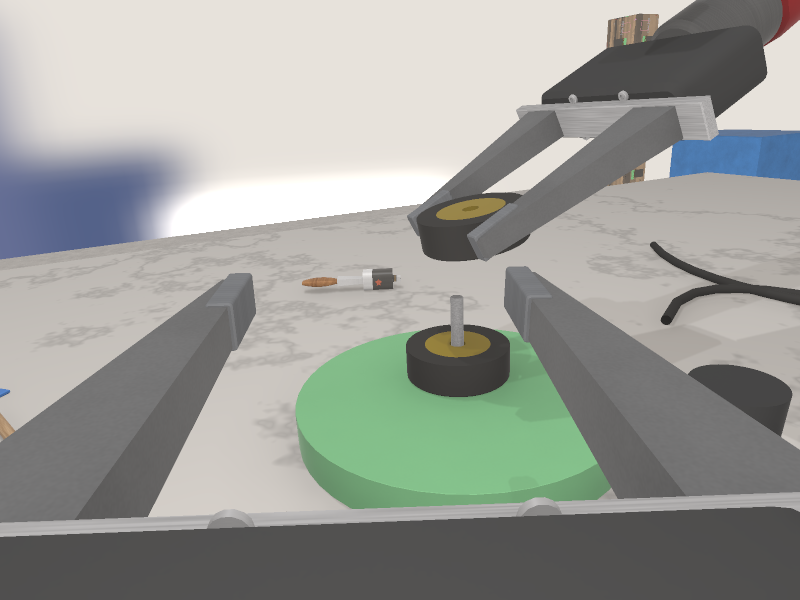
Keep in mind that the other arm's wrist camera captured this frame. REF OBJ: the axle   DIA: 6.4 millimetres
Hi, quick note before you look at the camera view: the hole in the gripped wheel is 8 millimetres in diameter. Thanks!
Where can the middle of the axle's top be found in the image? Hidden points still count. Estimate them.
(456, 296)
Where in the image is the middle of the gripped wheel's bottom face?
(476, 241)
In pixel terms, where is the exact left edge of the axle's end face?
(450, 296)
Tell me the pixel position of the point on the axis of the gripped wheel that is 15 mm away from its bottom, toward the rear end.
(471, 211)
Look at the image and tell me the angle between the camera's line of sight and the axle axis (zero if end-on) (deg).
71.0 degrees
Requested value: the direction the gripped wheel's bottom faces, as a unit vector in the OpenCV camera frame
[0.21, 0.90, 0.38]
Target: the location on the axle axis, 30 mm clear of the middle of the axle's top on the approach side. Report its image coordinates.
(455, 235)
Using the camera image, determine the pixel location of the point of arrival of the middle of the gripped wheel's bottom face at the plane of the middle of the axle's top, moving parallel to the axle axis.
(476, 292)
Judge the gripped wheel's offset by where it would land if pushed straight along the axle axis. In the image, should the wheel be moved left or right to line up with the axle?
Left
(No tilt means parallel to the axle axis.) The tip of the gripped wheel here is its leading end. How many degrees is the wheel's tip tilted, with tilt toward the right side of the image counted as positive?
8.8°
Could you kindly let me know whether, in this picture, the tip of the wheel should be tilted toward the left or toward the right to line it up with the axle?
The tip should be tilted toward the left.
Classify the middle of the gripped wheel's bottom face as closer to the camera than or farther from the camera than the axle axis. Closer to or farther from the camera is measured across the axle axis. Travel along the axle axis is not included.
farther
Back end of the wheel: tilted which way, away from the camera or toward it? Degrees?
Toward the camera, 4.5°
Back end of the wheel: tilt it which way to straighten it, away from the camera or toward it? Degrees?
Away from the camera, 4.5°
